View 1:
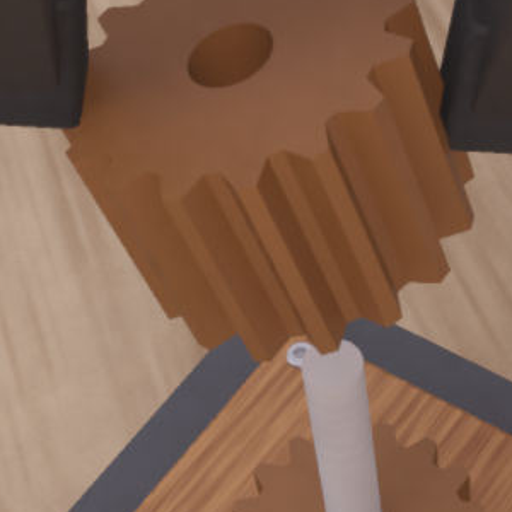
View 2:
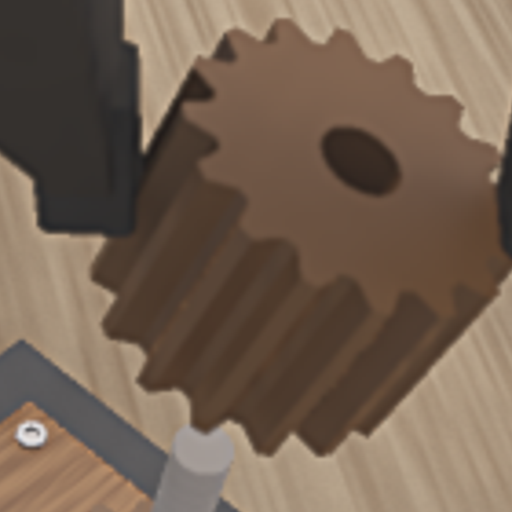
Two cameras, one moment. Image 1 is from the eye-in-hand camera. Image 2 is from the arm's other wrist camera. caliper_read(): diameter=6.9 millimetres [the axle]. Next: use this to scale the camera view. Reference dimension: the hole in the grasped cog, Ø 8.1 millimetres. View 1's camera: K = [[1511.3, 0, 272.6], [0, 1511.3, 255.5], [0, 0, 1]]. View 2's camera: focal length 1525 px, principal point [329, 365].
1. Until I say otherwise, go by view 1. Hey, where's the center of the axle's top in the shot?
[332, 363]
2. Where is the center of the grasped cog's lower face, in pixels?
[309, 221]
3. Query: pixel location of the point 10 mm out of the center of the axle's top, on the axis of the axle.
[324, 308]
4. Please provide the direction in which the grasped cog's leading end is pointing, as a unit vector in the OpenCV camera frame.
[0.32, 0.62, 0.72]
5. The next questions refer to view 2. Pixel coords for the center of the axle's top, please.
[203, 448]
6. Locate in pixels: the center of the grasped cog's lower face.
[252, 311]
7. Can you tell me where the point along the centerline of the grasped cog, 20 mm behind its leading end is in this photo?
[346, 182]
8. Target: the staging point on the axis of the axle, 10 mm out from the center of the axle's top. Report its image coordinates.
[222, 394]
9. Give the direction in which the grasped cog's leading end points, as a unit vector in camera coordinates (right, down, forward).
[-0.45, 0.55, 0.71]
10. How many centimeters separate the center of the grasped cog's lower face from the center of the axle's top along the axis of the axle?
2.4 cm
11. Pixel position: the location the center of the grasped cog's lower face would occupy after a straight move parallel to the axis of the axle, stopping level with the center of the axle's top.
[205, 448]
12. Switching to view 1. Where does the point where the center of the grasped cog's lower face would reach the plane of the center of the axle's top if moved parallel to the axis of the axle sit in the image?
[330, 363]
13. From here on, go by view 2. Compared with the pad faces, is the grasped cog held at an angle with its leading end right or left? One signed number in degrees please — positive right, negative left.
-23
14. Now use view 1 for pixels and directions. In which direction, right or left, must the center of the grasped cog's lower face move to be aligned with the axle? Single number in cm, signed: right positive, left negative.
0.0
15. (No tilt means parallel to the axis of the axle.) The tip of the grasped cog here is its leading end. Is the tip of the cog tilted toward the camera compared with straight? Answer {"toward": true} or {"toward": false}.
{"toward": true}
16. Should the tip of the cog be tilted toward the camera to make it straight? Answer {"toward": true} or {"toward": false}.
{"toward": false}
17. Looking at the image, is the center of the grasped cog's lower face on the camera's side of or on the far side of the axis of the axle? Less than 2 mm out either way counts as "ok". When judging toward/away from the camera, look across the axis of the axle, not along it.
ok
